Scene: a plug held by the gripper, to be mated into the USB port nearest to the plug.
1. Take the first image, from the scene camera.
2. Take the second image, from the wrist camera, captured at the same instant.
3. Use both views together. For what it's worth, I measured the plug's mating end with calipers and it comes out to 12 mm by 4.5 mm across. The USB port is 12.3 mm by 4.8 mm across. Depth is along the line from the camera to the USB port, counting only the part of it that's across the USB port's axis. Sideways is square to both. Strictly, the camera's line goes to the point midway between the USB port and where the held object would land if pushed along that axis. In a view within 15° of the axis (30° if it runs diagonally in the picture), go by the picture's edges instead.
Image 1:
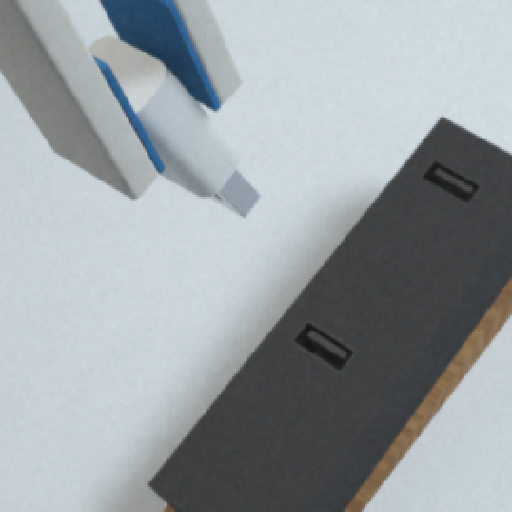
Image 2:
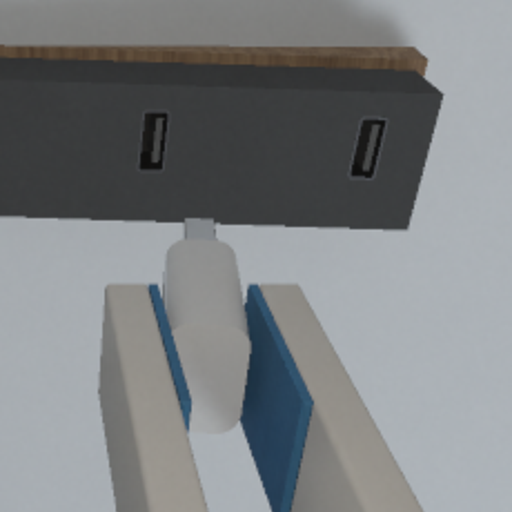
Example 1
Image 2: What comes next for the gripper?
Swing the plug's rear end 5 degrees to the right and 6 degrees away from the viewer, pivoting on its tip. Move the plug 1.2 mm to the left and 3.0 mm away from the viewer. Then push it straight in.
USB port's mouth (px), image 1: [323, 346]
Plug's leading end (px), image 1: [226, 192]
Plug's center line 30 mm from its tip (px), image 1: [146, 107]
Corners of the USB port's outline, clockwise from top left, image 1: [308, 322], [354, 352], [339, 371], [293, 341]
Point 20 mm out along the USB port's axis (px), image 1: [300, 305]
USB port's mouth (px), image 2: [153, 141]
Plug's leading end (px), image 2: [195, 255]
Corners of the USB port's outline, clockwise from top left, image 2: [144, 112], [168, 112], [161, 170], [138, 169]
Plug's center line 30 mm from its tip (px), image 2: [201, 343]
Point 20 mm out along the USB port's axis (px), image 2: [163, 176]
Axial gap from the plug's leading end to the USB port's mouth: 61.7 mm
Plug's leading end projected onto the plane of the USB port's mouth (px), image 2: [154, 126]
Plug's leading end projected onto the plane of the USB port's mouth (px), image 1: [311, 338]
